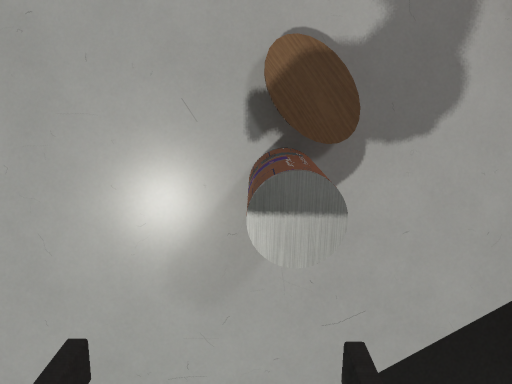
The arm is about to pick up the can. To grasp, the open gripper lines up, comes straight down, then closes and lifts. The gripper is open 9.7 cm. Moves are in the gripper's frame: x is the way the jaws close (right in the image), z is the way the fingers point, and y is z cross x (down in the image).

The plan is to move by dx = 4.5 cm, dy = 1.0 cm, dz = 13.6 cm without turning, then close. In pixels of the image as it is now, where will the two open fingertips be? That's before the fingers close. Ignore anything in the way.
[229, 253] and [364, 255]

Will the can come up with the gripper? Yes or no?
No
